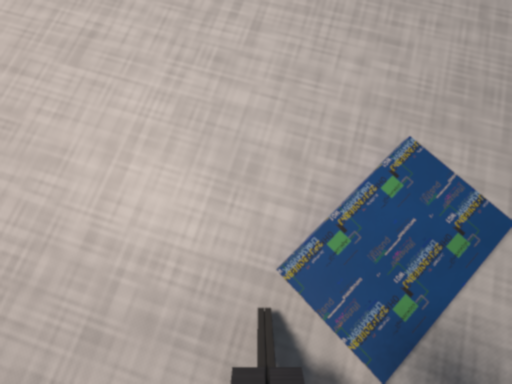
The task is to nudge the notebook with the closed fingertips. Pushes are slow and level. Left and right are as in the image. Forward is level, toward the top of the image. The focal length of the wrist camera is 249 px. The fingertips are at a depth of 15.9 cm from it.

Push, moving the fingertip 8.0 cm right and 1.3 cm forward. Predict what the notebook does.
It slides, and turns counterclockwise by about 15° (seen from above).

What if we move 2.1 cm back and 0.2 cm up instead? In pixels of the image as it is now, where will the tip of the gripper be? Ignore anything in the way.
(264, 362)

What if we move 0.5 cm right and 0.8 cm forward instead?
(272, 309)

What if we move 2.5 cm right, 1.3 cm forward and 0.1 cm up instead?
(302, 301)

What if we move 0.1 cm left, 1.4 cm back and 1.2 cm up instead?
(263, 355)
